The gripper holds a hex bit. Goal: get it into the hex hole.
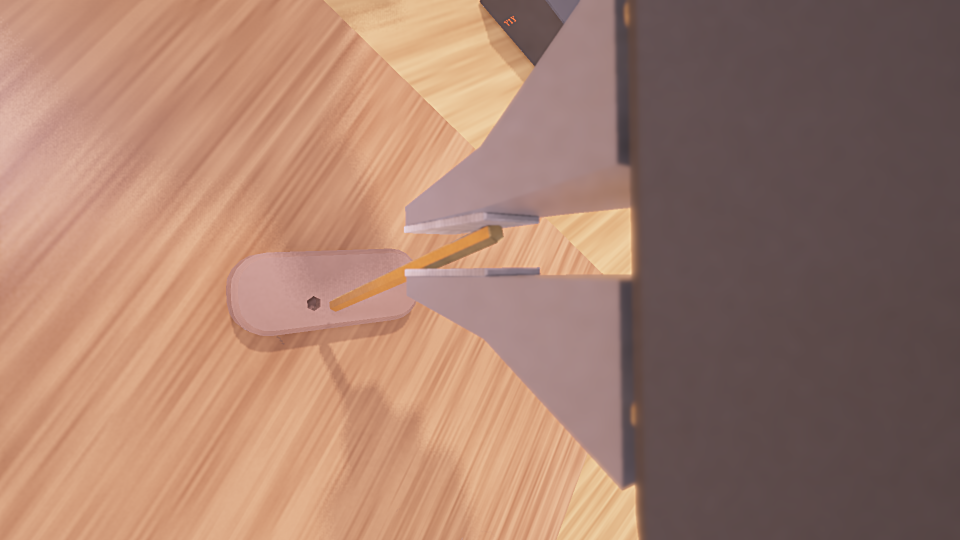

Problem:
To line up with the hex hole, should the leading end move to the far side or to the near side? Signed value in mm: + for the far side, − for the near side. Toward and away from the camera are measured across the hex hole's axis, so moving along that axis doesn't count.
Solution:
-2.8
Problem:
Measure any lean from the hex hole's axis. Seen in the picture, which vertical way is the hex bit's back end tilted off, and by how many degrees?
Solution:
Up, 13°
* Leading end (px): (334, 305)
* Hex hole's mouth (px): (313, 303)
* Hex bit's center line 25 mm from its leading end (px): (367, 290)
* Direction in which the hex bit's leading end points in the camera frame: [-0.61, 0.23, 0.76]
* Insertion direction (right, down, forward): [-0.59, 0.01, 0.80]
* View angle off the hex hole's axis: 17°
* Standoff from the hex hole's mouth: 13.1 mm
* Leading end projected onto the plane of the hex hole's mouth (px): (322, 303)
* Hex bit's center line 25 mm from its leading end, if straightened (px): (364, 309)
